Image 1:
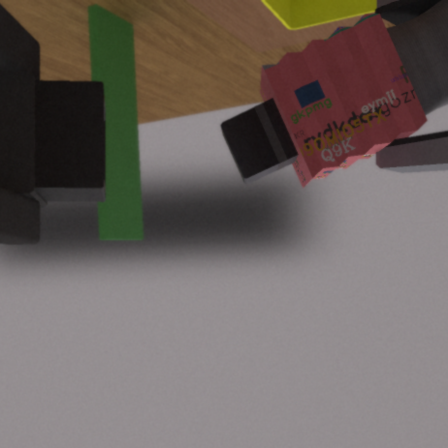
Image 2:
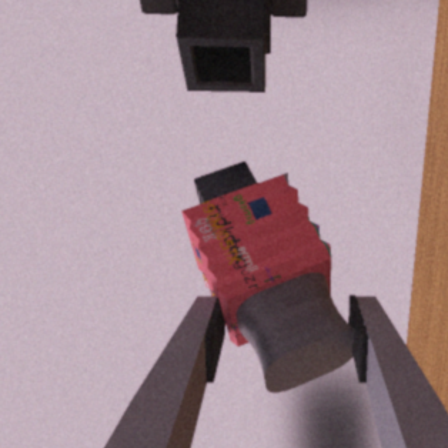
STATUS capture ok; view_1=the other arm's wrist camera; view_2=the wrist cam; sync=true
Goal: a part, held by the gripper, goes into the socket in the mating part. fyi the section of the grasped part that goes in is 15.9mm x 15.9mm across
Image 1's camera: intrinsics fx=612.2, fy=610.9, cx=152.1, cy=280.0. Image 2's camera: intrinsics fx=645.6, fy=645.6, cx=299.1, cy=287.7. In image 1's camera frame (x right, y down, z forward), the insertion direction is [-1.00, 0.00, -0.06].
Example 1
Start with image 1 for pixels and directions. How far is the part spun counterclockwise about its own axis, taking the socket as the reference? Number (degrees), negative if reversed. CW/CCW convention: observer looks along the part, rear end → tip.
1
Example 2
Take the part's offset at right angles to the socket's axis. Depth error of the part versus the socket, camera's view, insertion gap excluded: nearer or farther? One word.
farther
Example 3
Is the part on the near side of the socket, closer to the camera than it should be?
No
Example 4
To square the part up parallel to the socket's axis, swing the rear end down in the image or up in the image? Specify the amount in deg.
Down, 26 deg
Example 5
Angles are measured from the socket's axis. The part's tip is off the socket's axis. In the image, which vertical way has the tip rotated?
Down
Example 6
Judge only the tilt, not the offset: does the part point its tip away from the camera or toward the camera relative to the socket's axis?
Away
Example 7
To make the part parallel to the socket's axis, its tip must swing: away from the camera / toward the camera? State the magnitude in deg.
Toward, 8 deg
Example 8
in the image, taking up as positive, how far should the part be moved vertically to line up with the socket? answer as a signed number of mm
+2.0 mm
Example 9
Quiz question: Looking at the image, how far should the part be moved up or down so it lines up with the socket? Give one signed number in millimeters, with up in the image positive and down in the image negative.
+2.0 mm
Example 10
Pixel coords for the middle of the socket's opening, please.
(104, 146)
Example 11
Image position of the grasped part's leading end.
(232, 155)
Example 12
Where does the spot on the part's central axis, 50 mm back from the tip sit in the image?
(413, 70)
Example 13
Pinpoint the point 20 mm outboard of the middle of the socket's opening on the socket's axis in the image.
(184, 147)
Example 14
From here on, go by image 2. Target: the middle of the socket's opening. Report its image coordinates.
(223, 67)
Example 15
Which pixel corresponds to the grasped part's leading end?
(222, 187)
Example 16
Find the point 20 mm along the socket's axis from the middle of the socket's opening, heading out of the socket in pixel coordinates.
(220, 125)
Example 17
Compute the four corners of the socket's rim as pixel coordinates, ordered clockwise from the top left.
(192, 47), (249, 49), (251, 84), (198, 83)
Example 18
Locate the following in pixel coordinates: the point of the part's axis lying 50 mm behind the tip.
(291, 322)
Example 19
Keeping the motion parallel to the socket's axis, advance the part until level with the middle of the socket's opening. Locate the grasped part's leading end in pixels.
(226, 89)
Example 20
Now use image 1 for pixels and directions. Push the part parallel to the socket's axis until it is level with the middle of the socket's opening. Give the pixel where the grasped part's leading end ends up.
(105, 154)
